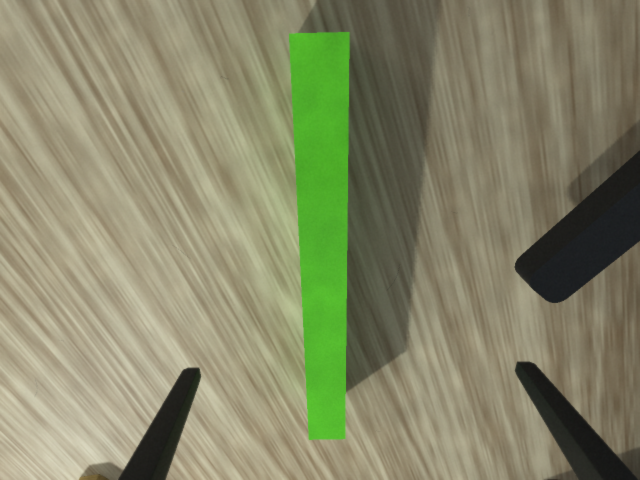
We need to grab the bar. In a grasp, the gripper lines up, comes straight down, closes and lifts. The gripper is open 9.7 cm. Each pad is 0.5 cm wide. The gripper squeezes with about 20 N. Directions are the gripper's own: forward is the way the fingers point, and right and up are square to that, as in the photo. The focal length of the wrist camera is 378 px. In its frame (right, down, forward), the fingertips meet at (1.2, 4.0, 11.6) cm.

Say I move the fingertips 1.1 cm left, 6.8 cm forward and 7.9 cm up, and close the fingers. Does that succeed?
Yes

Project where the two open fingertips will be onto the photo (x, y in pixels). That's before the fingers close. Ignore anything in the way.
(190, 84) and (444, 78)

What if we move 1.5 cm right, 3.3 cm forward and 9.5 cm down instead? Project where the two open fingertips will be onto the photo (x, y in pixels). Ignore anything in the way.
(279, 469) and (477, 465)

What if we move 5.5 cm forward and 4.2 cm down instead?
(245, 354) and (445, 350)

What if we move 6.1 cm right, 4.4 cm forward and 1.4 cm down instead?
(376, 318) and (604, 313)

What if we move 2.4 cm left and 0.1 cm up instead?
(121, 370) and (437, 364)

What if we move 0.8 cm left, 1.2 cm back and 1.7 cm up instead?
(149, 357) and (520, 350)

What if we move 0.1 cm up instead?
(198, 370) and (514, 364)

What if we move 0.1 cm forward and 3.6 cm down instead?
(217, 446) and (493, 441)
